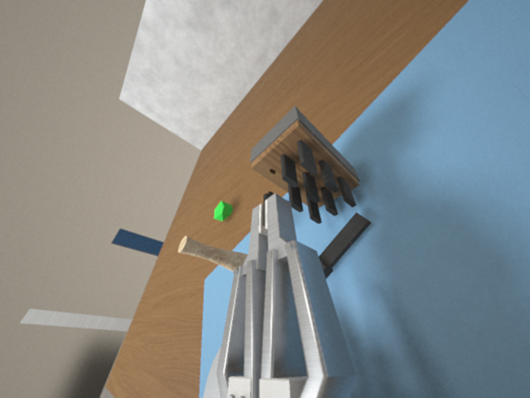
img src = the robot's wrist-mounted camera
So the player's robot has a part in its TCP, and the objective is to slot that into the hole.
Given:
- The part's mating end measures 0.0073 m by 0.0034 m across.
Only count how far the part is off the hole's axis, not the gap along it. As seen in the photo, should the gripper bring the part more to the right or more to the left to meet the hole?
It should bring it more to the right.
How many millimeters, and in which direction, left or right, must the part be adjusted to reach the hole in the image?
2 mm, right
